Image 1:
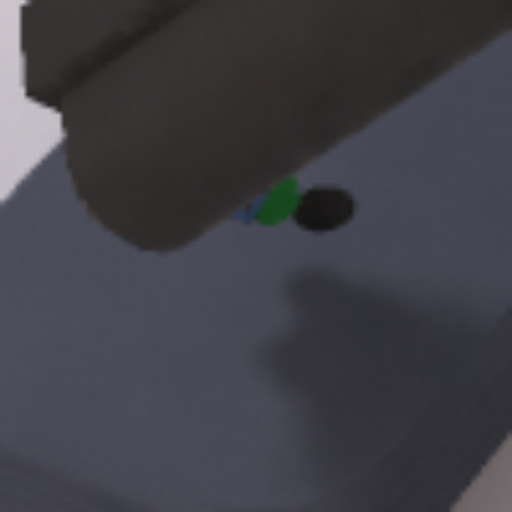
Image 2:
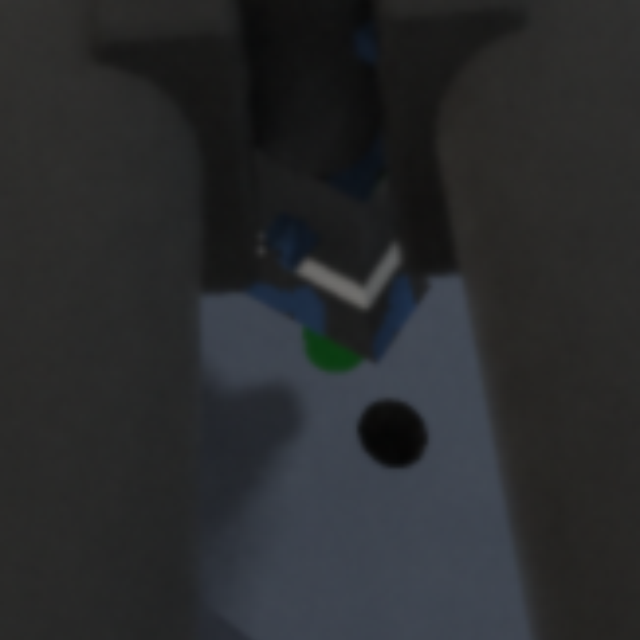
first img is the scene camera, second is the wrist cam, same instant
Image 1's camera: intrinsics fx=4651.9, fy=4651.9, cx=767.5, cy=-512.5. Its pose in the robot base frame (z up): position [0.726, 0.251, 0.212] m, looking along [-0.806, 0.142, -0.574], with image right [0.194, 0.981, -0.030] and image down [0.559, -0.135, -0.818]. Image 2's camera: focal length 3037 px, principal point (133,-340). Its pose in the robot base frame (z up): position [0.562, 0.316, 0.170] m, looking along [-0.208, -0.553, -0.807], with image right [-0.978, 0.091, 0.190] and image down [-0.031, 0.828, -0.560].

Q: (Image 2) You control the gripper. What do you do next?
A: Tilt the grasped item's tail end 16.2 degrees to the right and 7.1 degrees toward the bottom of the picture, pivoting on its leading end. Shift the grasped item 0.5 cm to the right and 0.3 cm toward the bottom of the picture. Then slide it straight in.
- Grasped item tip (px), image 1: (271,199)
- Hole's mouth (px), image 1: (323,208)
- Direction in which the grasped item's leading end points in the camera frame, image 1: [0.12, 0.61, 0.78]
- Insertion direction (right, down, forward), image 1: [0.03, 0.82, 0.57]
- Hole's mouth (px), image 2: (392,433)
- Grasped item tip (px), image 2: (336,345)
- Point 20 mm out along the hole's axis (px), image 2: (492,298)
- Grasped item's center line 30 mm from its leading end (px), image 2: (309,41)
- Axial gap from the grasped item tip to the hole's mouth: 0.5 cm
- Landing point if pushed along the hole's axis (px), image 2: (313,381)
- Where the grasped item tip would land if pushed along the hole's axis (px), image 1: (279,264)
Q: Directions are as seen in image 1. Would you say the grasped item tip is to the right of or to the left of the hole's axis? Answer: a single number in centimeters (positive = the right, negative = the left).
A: -0.3
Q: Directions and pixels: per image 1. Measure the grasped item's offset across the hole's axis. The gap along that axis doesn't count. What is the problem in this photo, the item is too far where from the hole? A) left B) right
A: A
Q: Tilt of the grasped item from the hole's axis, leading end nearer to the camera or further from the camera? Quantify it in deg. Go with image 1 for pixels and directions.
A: Can't tell exactly from this view: probably between 2.0 degrees further and 31.0 degrees further. I'd look again from closer, or from another side.
